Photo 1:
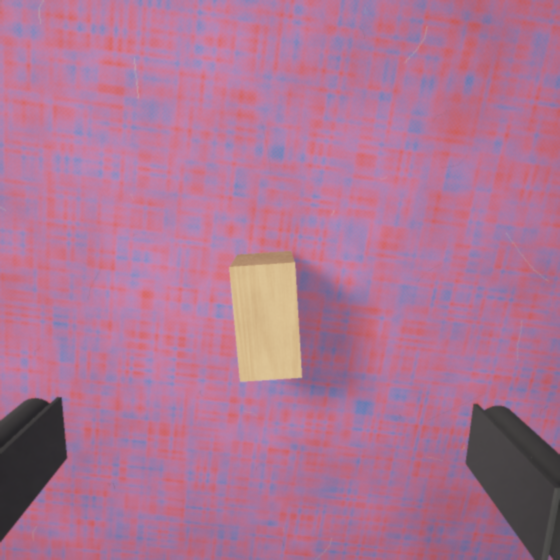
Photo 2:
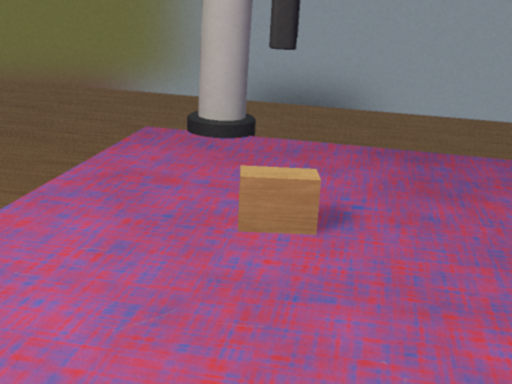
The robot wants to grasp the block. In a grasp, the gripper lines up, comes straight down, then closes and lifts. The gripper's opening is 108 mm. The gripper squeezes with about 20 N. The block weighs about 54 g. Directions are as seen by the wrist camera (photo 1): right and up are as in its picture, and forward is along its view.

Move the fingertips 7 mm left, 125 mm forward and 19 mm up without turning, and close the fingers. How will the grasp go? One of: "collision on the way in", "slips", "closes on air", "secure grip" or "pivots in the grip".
secure grip
